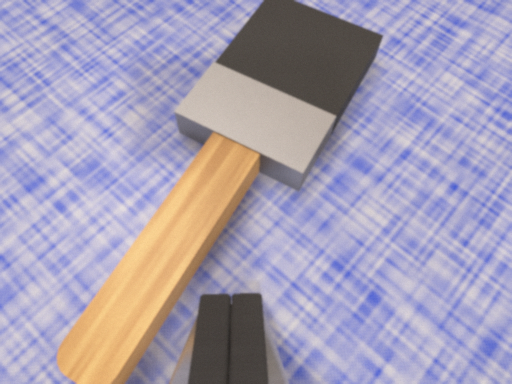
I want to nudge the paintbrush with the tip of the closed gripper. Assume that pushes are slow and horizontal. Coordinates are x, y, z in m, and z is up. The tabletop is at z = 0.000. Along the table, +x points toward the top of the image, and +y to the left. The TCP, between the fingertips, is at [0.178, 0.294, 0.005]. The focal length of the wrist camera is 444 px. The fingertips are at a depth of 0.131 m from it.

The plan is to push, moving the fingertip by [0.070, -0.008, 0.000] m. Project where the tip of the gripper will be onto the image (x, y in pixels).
[257, 115]

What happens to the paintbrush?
It slides along with almost no turn.

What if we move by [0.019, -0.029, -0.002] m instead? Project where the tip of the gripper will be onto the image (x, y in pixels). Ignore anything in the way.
[324, 248]
